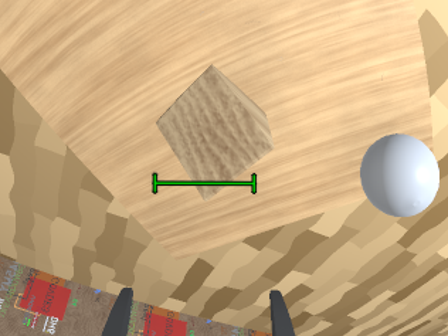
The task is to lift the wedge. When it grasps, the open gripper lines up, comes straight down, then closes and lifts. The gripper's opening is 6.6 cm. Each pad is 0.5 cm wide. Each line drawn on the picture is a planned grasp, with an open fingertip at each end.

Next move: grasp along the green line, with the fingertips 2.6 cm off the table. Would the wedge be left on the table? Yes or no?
Yes
